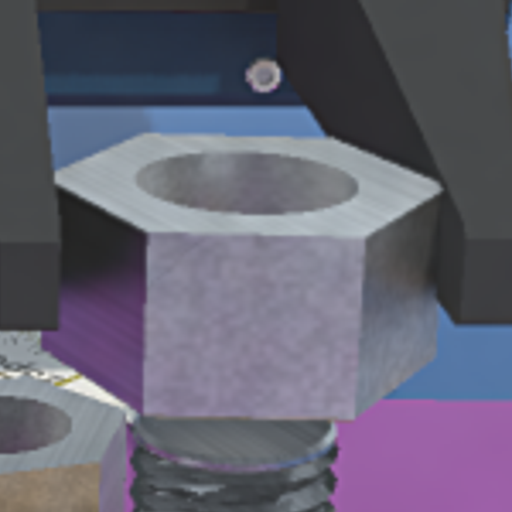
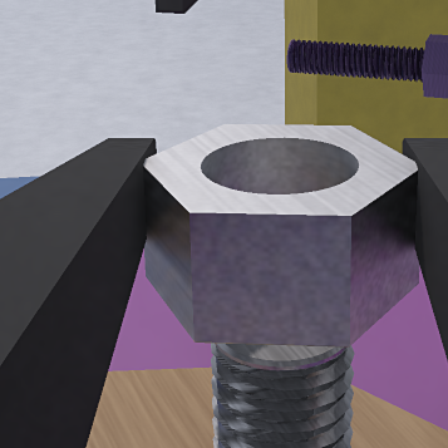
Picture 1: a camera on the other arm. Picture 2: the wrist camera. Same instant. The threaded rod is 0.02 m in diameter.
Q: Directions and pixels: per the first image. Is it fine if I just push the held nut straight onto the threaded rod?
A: Yes. It's lined up and straight, so push it straight on.
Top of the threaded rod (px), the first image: (235, 420)
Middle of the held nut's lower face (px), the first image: (239, 356)
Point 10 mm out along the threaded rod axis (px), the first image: (239, 320)
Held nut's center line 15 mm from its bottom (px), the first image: (246, 202)
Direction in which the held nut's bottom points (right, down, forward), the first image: [-0.04, 0.95, 0.32]
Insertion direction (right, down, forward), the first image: [-0.03, 0.95, 0.32]
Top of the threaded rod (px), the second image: (282, 323)
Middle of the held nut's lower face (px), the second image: (280, 281)
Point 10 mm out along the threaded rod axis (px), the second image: (281, 257)
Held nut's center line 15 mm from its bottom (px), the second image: (279, 178)
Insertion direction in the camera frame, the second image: [0.01, 0.96, 0.28]
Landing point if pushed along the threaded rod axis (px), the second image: (281, 324)
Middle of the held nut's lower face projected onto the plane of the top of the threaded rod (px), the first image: (236, 419)
